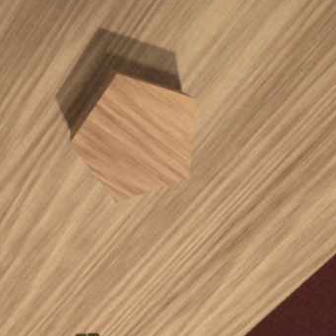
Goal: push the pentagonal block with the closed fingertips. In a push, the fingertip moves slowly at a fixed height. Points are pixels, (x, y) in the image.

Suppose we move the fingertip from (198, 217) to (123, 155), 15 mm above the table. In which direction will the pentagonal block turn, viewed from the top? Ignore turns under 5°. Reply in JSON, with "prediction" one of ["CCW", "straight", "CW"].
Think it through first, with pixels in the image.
In the image, it goes mostly left.
The center of mass is at (133, 135).
The push's line passes below the center of mass.
Pushing left, below the center of mass, turns it clockwise.
Answer: {"prediction": "CW"}
